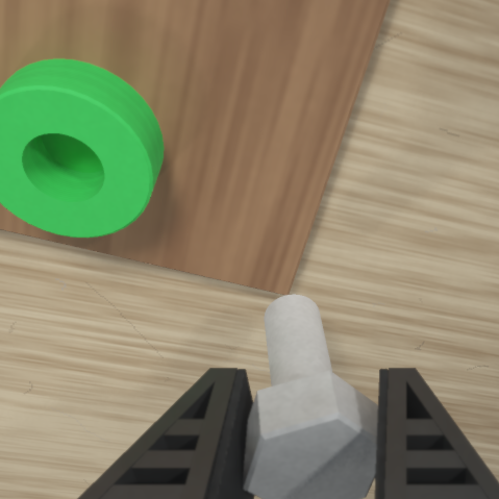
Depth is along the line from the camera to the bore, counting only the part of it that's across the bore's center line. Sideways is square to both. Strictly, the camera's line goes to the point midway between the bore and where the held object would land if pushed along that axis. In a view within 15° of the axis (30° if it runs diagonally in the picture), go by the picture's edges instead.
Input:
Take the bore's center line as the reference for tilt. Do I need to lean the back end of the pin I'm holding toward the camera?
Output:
No.

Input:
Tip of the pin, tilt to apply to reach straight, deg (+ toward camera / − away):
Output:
7°

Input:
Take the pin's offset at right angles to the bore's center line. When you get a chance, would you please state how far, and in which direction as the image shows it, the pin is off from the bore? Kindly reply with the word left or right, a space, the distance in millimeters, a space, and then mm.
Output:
right 36 mm

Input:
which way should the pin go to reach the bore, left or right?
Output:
left

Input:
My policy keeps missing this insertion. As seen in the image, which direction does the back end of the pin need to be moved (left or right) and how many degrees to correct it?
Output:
Left, 6 degrees

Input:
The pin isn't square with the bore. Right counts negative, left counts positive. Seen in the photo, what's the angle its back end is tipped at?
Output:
-6°

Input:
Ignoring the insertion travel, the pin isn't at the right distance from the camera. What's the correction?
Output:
Bring it closer to the camera.

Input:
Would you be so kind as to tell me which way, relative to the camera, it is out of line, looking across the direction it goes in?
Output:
Away from the camera

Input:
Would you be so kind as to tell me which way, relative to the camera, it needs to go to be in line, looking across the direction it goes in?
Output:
Toward the camera
